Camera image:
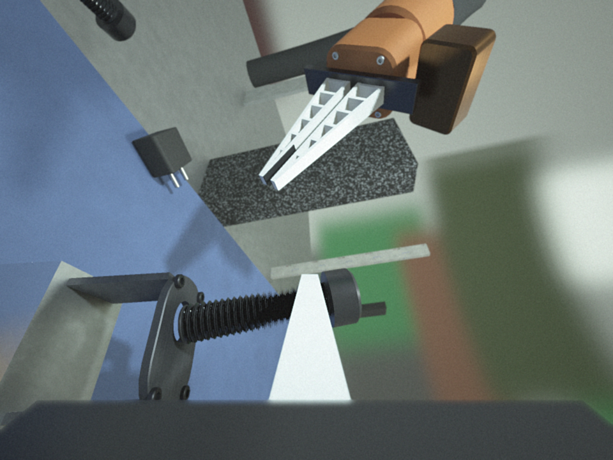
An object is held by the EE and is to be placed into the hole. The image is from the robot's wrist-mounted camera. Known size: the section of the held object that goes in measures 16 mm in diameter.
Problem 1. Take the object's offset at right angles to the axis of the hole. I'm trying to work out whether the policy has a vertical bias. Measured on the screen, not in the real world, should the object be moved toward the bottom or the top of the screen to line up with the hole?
Top
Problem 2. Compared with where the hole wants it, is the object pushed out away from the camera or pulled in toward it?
Pulled in
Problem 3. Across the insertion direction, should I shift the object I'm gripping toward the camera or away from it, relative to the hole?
I should shift it away from the camera.
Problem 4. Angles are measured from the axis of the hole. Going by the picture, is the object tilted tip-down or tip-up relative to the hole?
tip-down
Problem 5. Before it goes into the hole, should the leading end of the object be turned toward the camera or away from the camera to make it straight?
away
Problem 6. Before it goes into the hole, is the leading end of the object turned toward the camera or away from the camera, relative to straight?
toward
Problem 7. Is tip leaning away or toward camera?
toward
